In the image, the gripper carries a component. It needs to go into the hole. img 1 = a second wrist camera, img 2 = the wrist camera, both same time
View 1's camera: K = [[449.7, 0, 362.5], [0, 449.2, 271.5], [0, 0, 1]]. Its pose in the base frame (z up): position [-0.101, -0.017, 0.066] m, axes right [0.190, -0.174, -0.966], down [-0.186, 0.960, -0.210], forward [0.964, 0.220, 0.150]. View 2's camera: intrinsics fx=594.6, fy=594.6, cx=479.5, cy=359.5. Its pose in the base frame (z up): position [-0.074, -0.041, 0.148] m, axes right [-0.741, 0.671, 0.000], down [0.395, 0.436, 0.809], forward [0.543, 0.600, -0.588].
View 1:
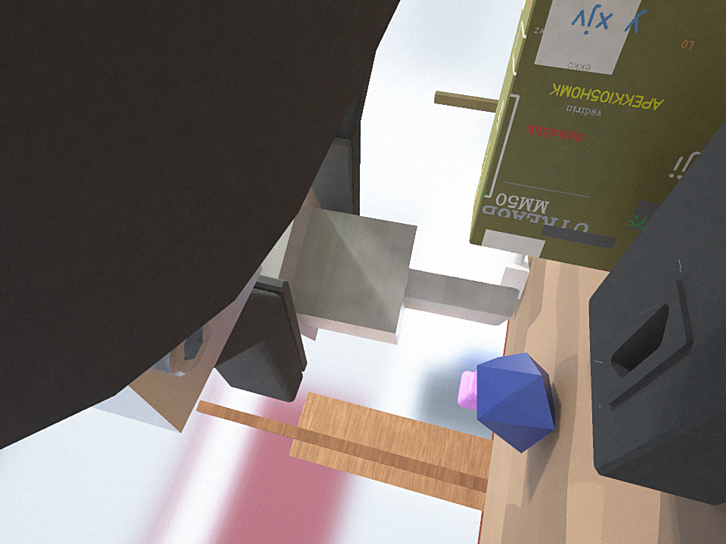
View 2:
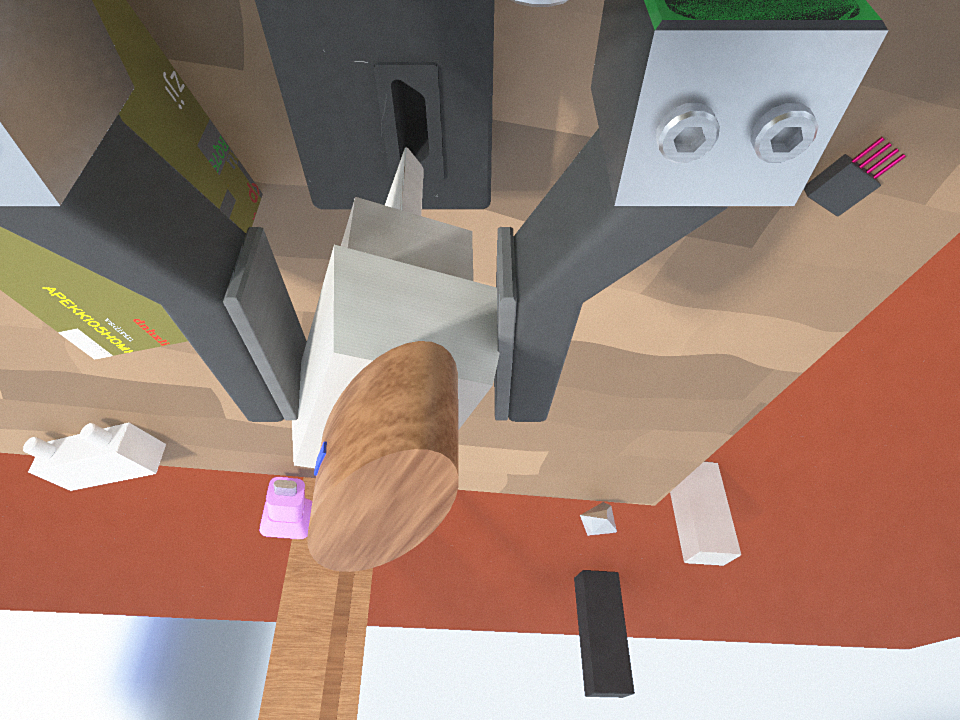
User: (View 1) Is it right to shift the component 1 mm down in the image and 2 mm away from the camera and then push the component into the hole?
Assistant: Not yet. Roll the component 22° counterclockwise, as seen from its rear end. Then make that move, and guide it straight in.
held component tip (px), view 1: (506, 310)
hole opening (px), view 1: (637, 347)
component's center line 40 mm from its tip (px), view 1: (313, 272)
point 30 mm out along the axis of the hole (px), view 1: (483, 312)
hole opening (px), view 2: (411, 127)
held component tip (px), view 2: (402, 189)
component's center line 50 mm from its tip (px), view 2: (385, 401)
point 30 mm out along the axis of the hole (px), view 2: (401, 213)
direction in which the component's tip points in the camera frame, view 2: [-0.02, -0.81, 0.58]
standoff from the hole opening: 26 mm
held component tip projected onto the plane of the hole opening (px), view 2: (411, 116)
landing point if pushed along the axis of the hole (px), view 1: (645, 341)
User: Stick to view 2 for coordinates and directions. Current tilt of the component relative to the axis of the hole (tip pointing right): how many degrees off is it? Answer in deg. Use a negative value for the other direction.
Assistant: -1
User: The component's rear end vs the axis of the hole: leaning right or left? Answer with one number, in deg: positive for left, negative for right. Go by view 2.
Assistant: -1
